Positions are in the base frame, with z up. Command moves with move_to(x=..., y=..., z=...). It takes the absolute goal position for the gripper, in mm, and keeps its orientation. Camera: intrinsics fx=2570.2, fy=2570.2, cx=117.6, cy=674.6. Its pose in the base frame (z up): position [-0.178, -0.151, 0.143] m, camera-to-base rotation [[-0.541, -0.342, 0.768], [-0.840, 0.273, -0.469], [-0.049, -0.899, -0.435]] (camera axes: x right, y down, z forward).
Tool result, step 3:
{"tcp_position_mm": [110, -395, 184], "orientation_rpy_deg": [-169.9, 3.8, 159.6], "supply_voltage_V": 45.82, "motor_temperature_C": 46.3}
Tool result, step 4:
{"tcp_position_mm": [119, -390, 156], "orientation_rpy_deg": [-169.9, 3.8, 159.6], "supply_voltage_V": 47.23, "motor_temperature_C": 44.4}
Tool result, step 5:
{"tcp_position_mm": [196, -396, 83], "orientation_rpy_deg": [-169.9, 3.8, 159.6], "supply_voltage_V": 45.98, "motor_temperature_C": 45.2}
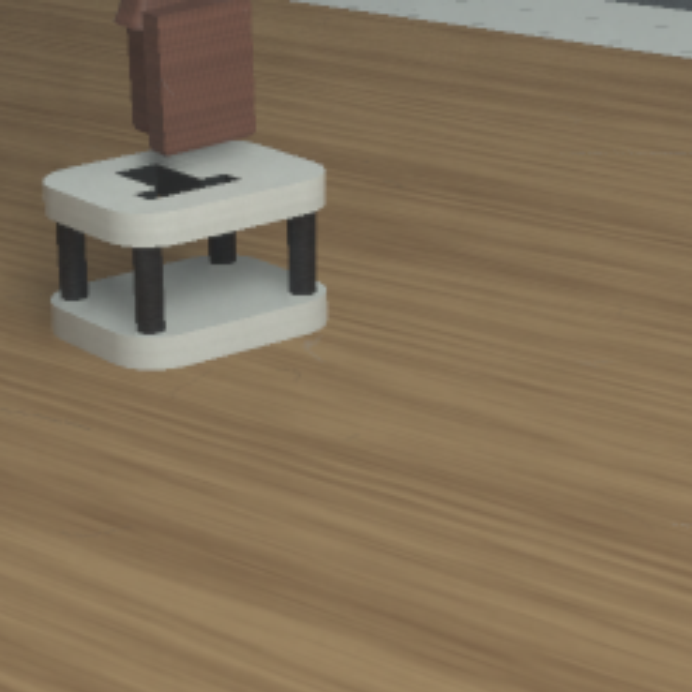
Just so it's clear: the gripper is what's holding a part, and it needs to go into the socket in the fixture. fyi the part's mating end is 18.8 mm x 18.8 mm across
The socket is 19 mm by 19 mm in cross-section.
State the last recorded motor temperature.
45.2 C
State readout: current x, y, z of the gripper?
[196, -396, 83]
